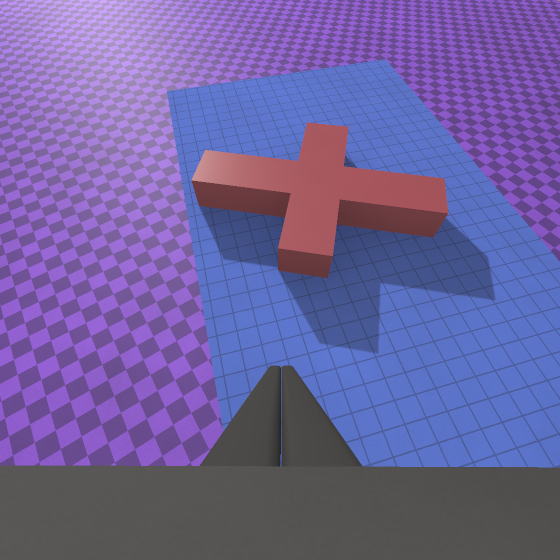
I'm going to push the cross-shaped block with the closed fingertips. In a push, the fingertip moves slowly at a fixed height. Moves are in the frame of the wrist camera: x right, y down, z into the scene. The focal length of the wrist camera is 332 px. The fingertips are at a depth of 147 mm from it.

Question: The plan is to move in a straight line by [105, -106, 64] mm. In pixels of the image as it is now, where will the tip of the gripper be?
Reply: [446, 182]

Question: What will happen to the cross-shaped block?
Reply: It slides, and turns counterclockwise by about 20° (seen from above).

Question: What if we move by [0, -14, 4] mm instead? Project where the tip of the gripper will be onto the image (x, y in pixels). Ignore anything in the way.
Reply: [281, 346]
